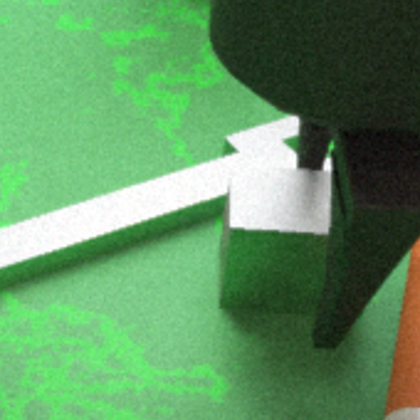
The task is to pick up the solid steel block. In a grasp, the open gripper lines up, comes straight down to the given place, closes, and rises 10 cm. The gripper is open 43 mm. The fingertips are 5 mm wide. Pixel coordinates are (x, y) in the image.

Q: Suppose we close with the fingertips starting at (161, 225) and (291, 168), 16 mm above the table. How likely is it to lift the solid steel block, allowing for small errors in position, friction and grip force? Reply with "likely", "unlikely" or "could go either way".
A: unlikely
